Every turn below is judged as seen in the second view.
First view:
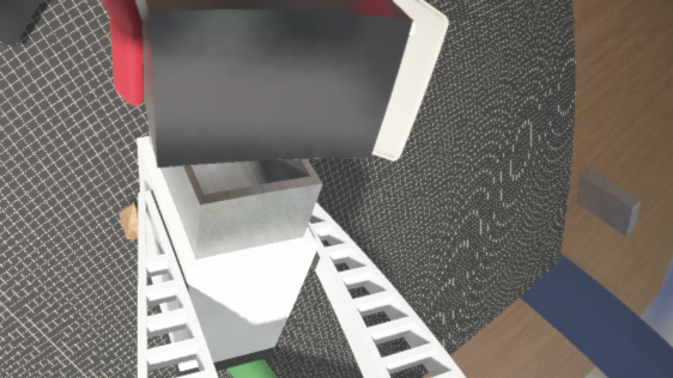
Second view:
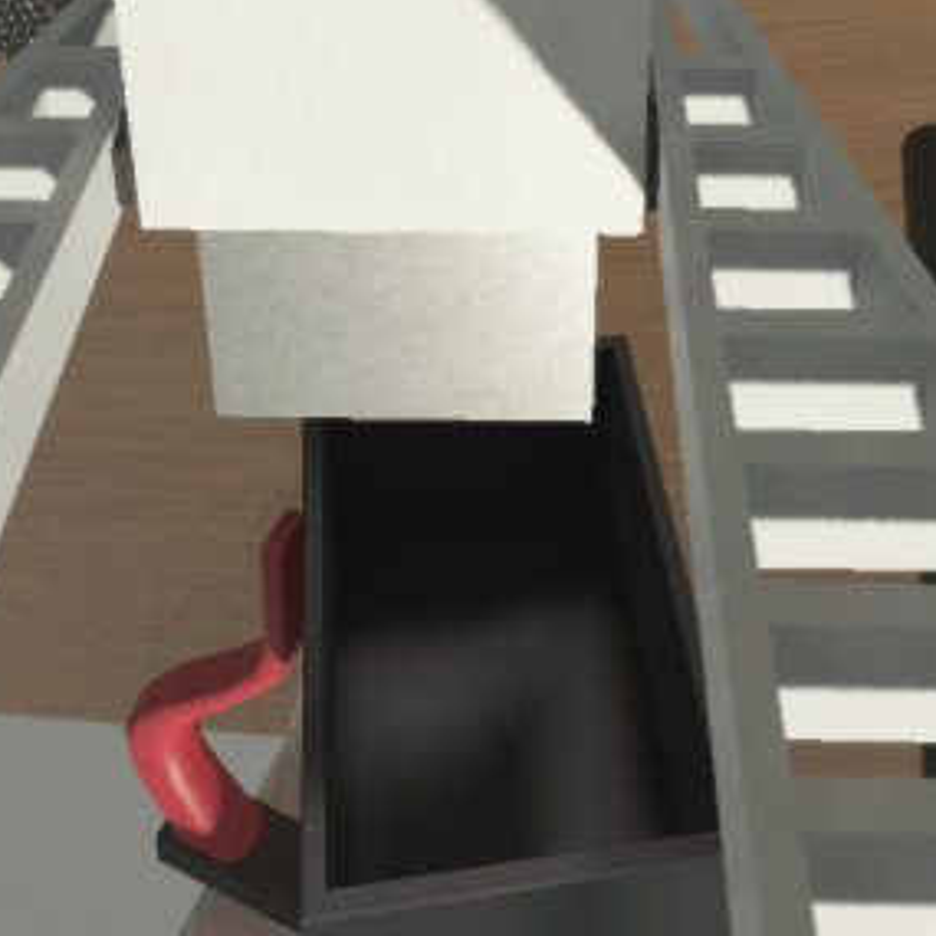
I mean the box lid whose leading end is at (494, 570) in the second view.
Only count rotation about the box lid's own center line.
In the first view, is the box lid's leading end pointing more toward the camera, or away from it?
away
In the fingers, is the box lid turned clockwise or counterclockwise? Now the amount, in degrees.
counterclockwise, 30 deg
